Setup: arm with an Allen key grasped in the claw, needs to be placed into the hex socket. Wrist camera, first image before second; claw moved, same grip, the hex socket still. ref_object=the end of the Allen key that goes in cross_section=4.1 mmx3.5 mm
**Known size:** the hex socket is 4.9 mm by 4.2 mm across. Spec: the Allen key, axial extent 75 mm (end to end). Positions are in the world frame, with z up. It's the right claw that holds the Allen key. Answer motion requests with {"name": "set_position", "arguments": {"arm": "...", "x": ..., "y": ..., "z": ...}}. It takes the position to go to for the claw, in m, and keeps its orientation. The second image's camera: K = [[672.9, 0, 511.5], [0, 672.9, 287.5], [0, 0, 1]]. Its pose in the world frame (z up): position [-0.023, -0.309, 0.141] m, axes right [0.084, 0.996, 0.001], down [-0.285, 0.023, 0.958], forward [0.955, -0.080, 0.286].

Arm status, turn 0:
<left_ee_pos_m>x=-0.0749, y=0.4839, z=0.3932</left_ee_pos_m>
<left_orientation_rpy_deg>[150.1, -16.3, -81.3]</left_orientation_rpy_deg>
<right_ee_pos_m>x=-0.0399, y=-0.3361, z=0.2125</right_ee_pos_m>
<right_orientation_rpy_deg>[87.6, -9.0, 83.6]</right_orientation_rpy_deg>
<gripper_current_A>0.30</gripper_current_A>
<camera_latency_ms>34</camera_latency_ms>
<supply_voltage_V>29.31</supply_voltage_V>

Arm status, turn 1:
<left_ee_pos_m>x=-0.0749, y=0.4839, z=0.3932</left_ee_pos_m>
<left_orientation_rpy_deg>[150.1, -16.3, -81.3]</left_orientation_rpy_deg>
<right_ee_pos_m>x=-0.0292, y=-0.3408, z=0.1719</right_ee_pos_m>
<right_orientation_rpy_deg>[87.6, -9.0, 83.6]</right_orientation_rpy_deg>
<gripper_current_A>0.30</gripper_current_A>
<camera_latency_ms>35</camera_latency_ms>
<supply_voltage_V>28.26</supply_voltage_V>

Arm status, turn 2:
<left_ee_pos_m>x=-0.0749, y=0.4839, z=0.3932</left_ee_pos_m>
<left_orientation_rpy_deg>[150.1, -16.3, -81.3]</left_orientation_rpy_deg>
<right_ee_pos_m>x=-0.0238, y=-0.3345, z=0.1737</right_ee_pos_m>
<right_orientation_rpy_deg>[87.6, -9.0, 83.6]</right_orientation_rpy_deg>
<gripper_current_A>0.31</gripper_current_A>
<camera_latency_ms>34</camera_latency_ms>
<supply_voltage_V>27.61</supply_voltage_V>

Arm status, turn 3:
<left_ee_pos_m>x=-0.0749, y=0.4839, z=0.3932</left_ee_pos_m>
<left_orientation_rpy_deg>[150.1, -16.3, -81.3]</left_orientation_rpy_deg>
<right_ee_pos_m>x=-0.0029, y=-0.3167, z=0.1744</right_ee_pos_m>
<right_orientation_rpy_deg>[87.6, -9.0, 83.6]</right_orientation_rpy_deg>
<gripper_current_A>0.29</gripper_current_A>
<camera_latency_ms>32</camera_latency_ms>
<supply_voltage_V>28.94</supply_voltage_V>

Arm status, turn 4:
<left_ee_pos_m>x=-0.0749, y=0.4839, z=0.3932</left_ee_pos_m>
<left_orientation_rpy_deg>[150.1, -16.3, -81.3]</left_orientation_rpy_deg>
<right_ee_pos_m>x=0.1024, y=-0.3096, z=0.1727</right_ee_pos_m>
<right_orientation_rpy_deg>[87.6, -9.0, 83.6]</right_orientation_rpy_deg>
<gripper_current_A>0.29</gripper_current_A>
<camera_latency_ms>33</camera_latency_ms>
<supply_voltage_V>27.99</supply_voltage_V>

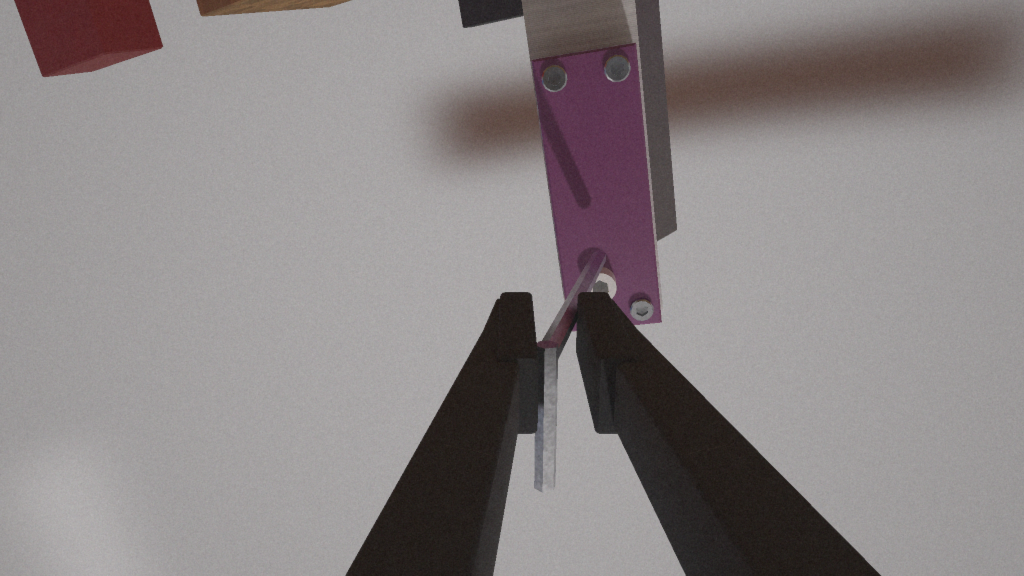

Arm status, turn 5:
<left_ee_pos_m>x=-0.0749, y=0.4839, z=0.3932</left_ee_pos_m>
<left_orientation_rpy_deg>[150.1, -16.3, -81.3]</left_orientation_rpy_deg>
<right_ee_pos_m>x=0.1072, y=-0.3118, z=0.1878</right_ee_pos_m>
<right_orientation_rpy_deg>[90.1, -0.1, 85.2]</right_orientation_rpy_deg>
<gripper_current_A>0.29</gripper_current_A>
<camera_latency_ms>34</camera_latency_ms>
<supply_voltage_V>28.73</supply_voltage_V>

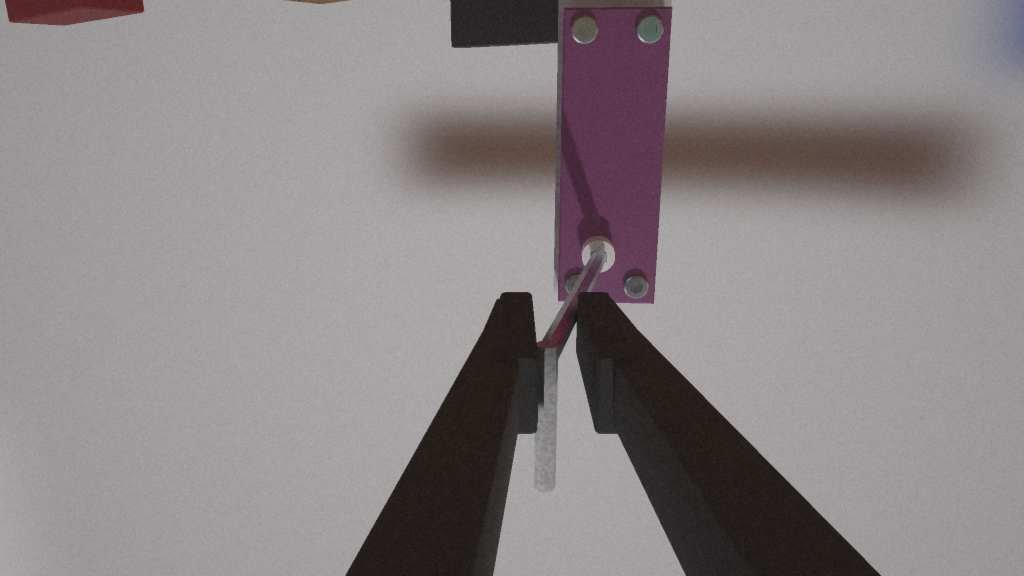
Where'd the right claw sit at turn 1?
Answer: x=-0.0292, y=-0.3408, z=0.1719
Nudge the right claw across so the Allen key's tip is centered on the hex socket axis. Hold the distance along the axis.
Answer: {"name": "set_position", "arguments": {"arm": "right", "x": 0.1072, "y": -0.3121, "z": 0.1882}}
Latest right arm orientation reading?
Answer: [90.1, -0.1, 85.2]
